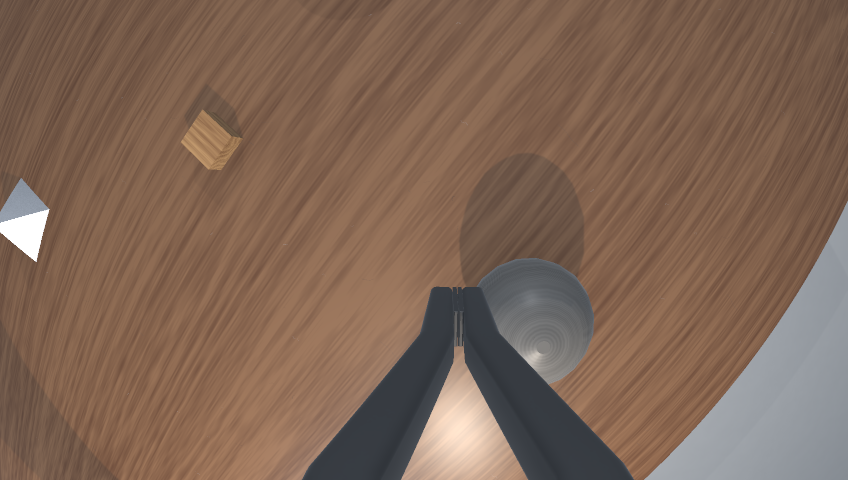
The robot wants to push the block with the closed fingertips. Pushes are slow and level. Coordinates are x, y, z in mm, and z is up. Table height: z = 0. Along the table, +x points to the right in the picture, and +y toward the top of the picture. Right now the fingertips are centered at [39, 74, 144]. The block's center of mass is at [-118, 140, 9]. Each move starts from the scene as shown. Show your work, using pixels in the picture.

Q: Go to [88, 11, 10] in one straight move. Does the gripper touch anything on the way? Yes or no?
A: Path of the gripper's tip: [456, 303] to [524, 337]
Height above the table: 144 mm to 10 mm
After 84 mm, a finger hits the ball at [519, 336].
Answer: Yes

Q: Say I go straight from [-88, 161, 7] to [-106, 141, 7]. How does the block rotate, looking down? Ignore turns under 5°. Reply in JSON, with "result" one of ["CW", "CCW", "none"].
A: Center of mass: [211, 140]
Path: [252, 105] to [228, 137]
Looking along the push, its line passes 9 mm left of the center of mass.
Pushing on the left turns it clockwise.
Answer: {"result": "CW"}

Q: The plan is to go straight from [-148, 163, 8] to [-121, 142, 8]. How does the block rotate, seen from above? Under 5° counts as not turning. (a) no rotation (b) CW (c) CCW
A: Center of mass: [211, 140]
Path: [177, 111] to [208, 137]
The line of the push goes through the center of mass.
That leaves almost no lever to turn it.
Answer: a

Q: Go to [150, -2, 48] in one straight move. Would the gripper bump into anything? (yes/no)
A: Path of the gripper's tip: [456, 303] to [633, 375]
Height above the table: 144 mm to 48 mm
Nothing is in the way.
Answer: no
